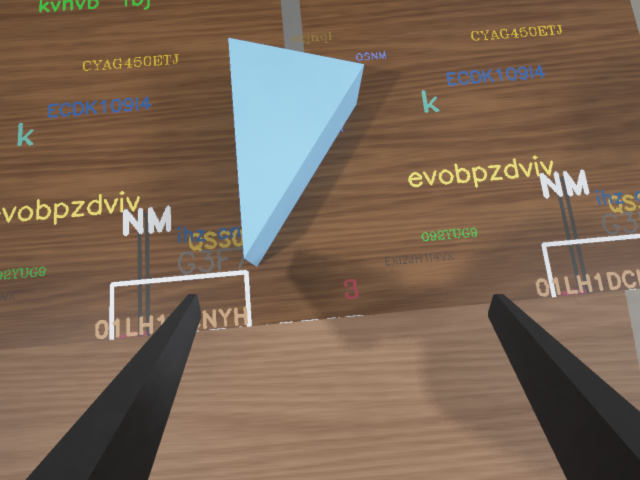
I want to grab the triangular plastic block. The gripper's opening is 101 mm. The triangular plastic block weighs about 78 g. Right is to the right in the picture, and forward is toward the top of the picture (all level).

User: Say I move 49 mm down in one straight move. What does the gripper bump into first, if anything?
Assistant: The table

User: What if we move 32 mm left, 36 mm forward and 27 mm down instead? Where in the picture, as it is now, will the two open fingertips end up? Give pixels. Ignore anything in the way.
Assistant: (150, 221) and (382, 221)

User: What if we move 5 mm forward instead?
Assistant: (200, 290) and (489, 290)

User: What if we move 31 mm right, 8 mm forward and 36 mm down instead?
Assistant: (295, 286) and (520, 286)
